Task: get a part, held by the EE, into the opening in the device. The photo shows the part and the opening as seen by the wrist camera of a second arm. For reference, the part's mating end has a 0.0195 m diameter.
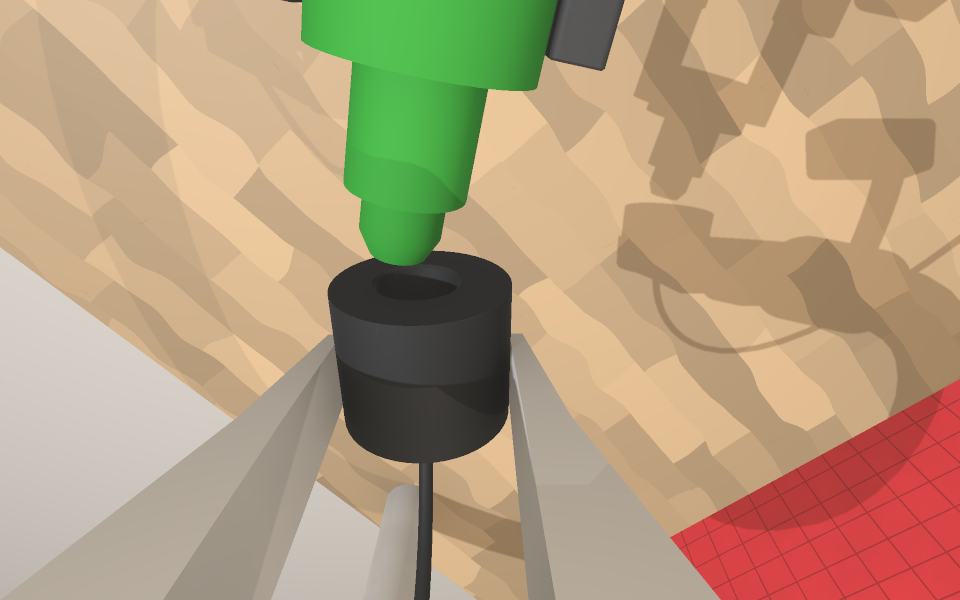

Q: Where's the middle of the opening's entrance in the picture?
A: [417, 281]

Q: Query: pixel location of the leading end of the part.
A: [397, 252]

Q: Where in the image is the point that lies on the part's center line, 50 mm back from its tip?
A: [428, 25]

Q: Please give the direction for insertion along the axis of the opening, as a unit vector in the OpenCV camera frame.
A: [0.00, 0.90, 0.44]

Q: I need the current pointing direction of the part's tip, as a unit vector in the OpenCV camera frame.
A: [-0.20, 0.85, 0.48]

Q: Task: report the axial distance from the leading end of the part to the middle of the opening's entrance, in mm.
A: 8.5 mm

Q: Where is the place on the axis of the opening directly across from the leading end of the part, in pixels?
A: [415, 249]

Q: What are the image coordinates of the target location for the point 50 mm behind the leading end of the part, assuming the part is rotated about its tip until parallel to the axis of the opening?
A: [381, 20]

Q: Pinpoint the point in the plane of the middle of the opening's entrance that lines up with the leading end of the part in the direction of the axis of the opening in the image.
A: [400, 284]

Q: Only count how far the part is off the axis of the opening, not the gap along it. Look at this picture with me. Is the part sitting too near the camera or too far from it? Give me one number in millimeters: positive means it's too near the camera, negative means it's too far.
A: +1.5 mm

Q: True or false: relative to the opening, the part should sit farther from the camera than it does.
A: True

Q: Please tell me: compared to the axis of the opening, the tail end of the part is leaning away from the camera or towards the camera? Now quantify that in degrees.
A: Towards, 5.1°

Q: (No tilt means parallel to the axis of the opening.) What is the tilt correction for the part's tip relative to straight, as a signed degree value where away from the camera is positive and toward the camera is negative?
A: -5.1°

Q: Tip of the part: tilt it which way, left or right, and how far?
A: 10.7° to the right

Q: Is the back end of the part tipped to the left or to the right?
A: right

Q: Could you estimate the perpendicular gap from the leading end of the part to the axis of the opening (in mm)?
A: 4.6 mm
